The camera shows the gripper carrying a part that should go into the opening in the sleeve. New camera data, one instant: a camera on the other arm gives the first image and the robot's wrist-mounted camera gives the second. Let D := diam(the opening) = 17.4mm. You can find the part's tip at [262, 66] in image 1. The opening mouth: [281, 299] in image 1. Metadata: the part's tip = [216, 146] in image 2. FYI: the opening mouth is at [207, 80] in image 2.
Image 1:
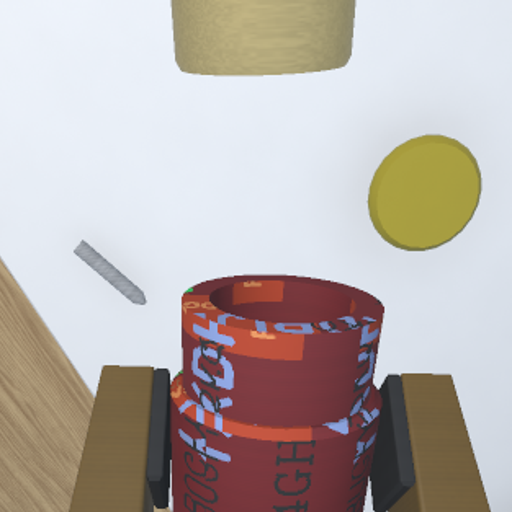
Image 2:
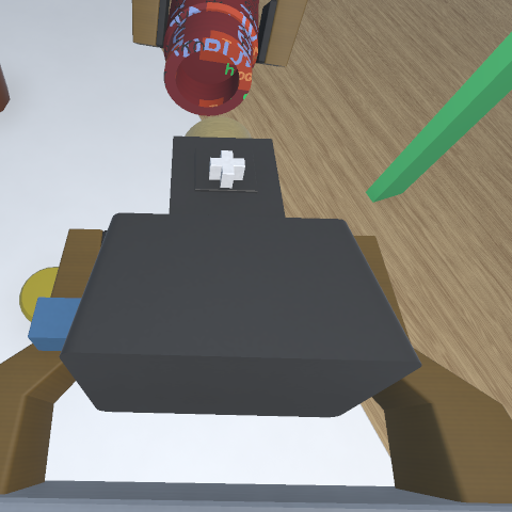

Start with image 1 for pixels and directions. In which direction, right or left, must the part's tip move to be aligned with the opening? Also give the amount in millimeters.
3.7 mm right
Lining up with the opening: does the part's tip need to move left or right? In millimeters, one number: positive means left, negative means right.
-3.7
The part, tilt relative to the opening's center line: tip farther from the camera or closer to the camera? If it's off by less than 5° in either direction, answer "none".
Farther
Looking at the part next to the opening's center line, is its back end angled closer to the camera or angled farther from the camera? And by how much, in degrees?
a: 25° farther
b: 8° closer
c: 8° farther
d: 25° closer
b
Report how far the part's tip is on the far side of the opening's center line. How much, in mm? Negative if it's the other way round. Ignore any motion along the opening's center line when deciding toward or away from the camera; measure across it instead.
-1.5
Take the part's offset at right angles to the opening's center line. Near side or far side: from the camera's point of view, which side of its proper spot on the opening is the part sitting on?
Near side
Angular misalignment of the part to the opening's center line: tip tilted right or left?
Right
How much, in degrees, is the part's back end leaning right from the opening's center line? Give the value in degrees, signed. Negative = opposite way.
-3
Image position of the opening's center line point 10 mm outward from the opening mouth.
[288, 212]
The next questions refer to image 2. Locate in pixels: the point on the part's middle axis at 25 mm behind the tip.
[220, 226]
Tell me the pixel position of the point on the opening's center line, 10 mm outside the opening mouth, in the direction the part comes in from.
[204, 107]
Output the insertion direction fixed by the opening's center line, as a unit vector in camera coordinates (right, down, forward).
[0.10, -0.90, 0.43]
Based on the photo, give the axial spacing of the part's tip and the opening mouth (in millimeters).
23.8
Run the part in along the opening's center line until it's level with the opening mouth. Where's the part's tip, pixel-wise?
[221, 79]
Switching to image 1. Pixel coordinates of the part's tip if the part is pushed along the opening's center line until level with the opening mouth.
[250, 301]
